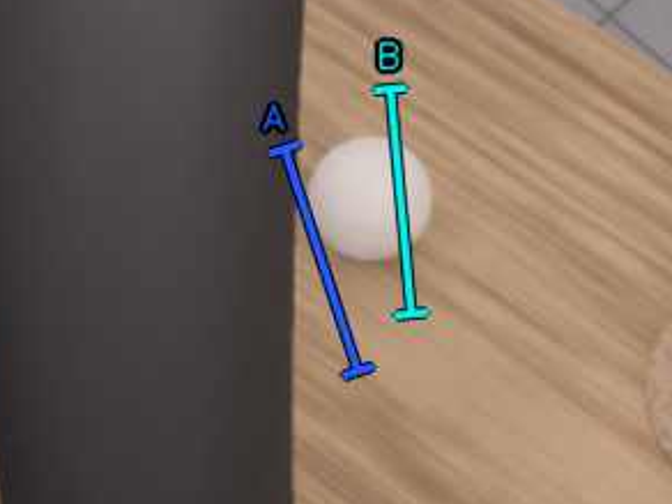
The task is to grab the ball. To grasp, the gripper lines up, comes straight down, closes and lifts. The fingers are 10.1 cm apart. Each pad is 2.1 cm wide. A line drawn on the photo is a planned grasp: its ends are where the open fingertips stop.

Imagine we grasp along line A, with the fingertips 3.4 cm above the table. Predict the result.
A finger catches its edge, and pushes it aside.
